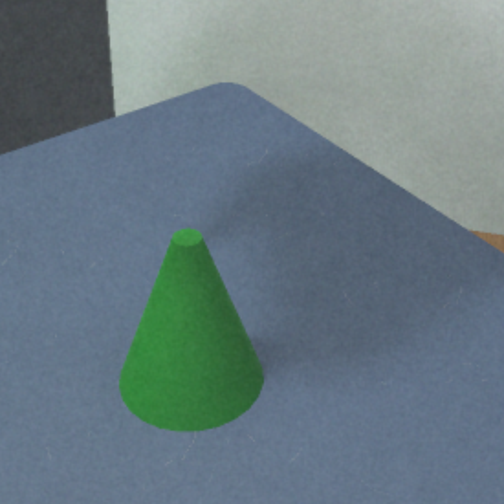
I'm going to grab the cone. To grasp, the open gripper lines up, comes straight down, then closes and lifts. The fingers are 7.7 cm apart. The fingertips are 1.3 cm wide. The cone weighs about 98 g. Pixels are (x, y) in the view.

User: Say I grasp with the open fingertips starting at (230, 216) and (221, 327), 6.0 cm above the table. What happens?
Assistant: It slips out as the fingers close.
